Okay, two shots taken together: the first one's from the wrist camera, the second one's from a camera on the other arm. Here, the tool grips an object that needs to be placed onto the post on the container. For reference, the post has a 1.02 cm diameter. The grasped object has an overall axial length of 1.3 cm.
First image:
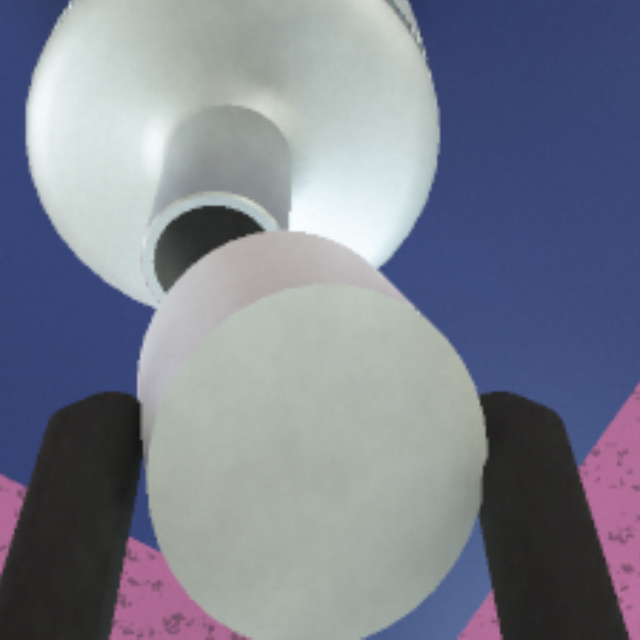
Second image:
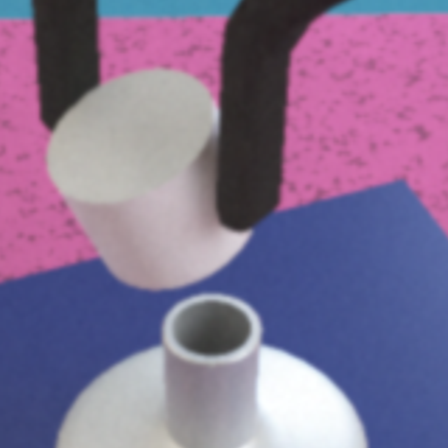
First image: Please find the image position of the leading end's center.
[278, 373]
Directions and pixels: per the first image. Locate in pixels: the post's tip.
[214, 261]
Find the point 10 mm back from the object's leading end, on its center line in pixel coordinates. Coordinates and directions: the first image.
[309, 438]
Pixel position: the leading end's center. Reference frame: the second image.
[179, 224]
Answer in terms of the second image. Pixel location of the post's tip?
[211, 327]
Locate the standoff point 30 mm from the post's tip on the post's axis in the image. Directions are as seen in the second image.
[211, 85]
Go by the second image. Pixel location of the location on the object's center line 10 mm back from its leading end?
[142, 156]
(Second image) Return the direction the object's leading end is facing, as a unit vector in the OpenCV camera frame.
[0.29, 0.58, 0.76]
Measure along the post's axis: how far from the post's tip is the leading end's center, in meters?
0.0111 m
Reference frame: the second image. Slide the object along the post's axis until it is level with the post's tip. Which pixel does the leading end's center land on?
[181, 304]
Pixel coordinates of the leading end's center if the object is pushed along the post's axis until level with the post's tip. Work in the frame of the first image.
[282, 270]
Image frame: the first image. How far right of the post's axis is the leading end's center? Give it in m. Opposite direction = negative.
+0.0046
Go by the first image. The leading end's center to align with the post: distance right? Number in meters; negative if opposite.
-0.0046
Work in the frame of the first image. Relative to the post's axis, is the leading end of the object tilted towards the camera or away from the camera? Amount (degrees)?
19° away
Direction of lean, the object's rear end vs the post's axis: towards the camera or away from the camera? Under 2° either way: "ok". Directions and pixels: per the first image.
towards
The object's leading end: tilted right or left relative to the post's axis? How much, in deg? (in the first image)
9° left
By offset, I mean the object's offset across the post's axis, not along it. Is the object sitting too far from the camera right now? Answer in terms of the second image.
Yes
